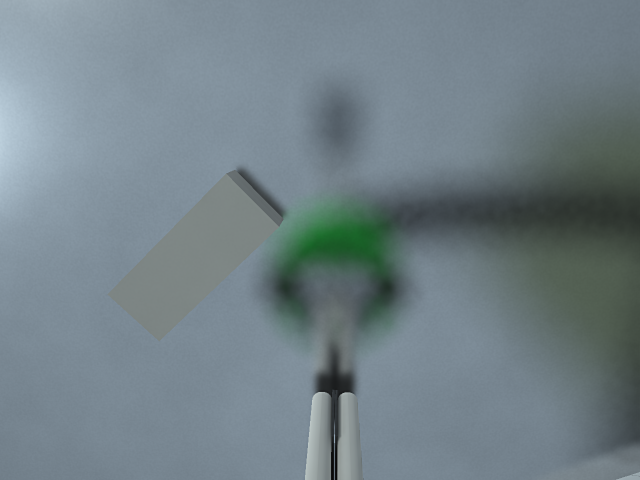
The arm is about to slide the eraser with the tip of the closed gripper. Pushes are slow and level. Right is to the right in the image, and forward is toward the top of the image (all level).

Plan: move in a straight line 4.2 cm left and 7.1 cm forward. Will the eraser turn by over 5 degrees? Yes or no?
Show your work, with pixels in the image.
The push goes from [334, 416] to [199, 209].
In the image, it goes mostly up.
The center of mass is at [196, 256].
The push's line passes right of the center of mass.
Pushing up, right of the center of mass, turns it counterclockwise.
Answer: Yes

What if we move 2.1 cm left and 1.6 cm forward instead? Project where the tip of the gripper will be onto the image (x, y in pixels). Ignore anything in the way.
[272, 371]
